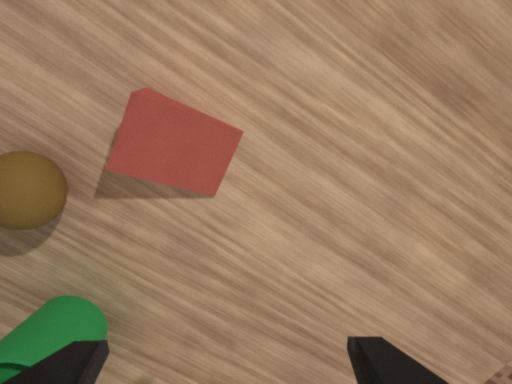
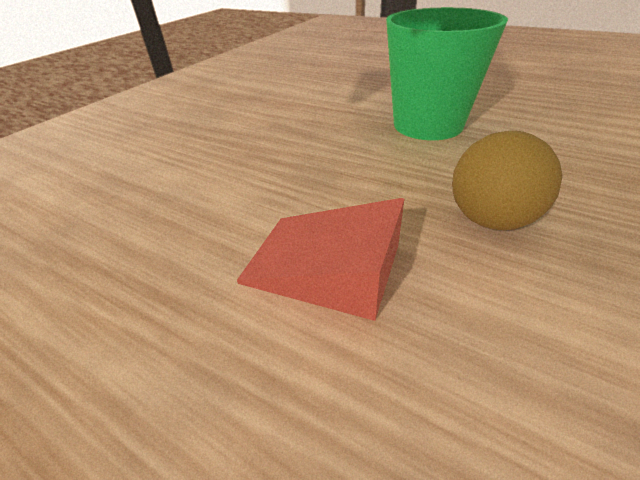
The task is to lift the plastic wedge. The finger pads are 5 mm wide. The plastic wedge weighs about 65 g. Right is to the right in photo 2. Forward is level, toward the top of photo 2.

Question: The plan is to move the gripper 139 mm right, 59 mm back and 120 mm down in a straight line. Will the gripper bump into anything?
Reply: No
